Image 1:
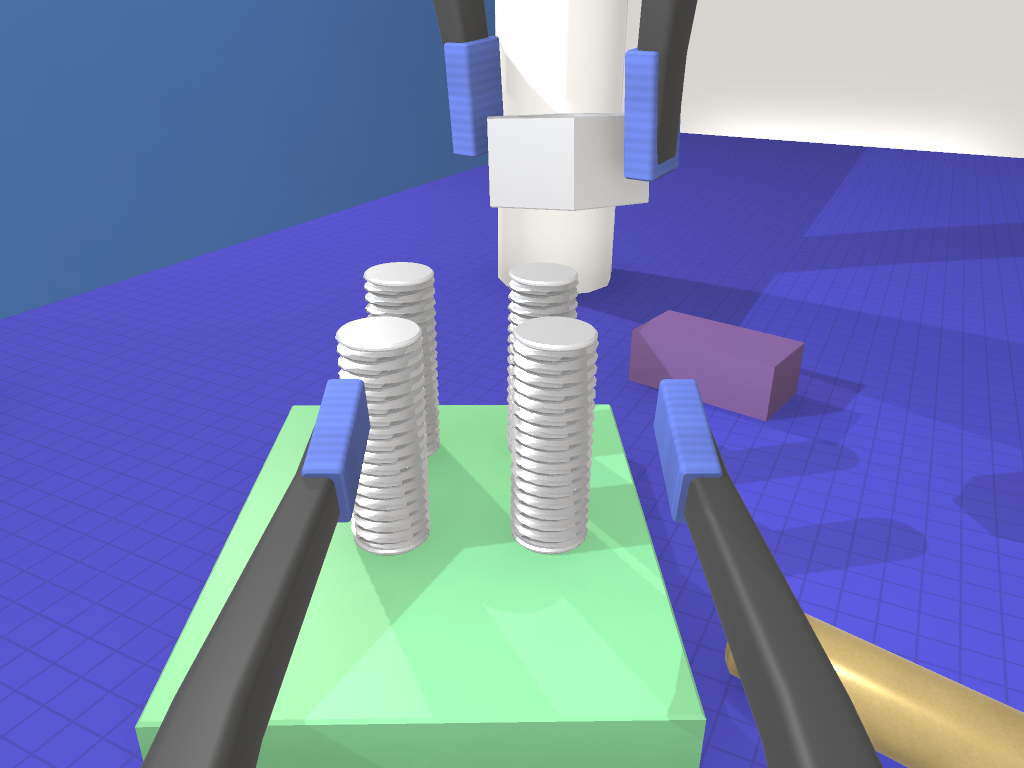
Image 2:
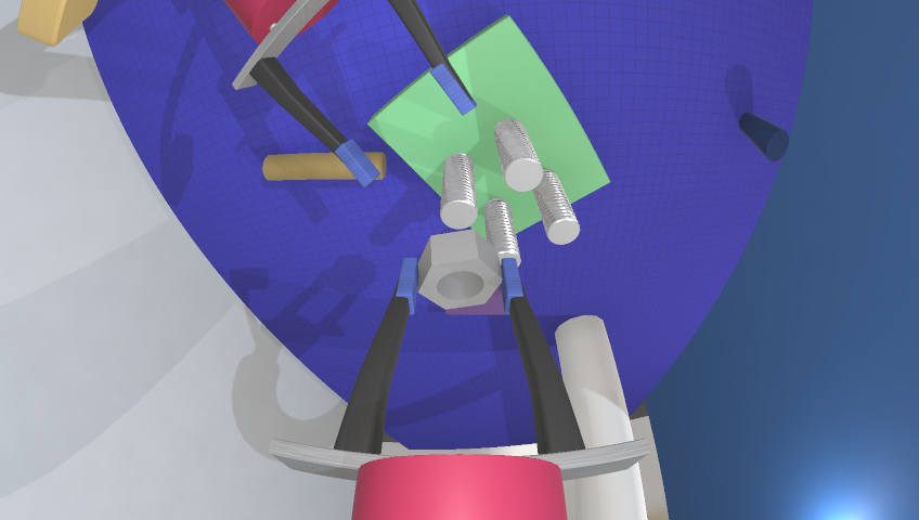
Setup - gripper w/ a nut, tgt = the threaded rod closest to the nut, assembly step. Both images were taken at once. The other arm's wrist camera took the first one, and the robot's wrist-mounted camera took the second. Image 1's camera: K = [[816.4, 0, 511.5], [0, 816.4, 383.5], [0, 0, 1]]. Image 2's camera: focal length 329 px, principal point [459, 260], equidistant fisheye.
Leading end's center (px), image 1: [565, 199]
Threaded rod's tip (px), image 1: [555, 330]
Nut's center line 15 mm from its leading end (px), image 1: [565, 138]
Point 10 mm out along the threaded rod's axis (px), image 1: [556, 295]
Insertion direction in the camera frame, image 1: [-0.01, 0.91, 0.42]
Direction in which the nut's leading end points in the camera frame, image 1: [0.03, 0.94, 0.33]
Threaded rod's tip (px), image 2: [458, 215]
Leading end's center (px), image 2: [457, 256]
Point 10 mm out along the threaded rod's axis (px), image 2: [458, 225]
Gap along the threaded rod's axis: 35.3 mm
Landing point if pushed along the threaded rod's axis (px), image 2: [457, 217]
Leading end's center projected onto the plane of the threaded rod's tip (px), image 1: [560, 329]
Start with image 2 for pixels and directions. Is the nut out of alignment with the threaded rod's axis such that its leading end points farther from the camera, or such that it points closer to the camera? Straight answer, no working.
Closer
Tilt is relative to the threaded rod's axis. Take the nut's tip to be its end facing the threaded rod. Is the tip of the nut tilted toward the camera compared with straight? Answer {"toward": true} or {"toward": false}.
{"toward": true}
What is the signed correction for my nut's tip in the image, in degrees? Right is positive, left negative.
5°
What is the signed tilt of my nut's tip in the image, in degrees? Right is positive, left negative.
-5°
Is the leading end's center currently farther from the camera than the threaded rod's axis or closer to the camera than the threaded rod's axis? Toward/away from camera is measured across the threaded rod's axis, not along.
Farther
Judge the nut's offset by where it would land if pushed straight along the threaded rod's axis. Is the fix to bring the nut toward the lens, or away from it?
Toward the lens, 1.5 mm.
